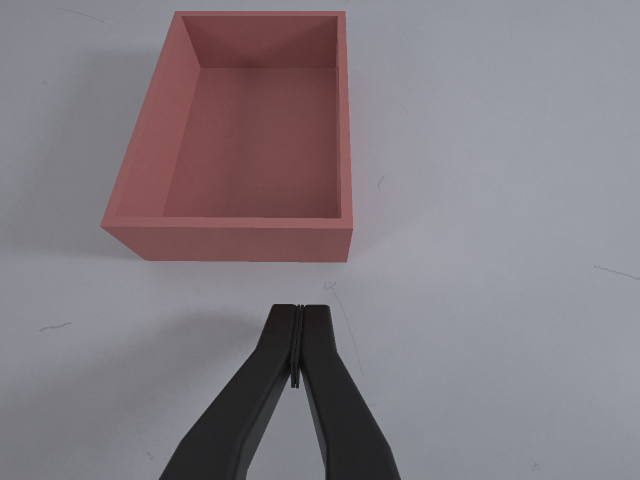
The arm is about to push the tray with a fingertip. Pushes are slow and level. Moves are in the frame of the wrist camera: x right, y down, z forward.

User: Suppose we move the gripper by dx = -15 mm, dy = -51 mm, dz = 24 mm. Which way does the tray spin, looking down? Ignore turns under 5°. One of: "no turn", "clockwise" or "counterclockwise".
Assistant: no turn

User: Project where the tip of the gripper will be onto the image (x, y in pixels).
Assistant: [269, 186]

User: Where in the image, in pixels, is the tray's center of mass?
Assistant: [255, 133]

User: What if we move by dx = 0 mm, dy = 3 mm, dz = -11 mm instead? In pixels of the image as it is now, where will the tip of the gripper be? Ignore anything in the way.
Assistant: [298, 331]

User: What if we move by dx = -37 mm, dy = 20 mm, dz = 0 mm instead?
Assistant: [197, 370]
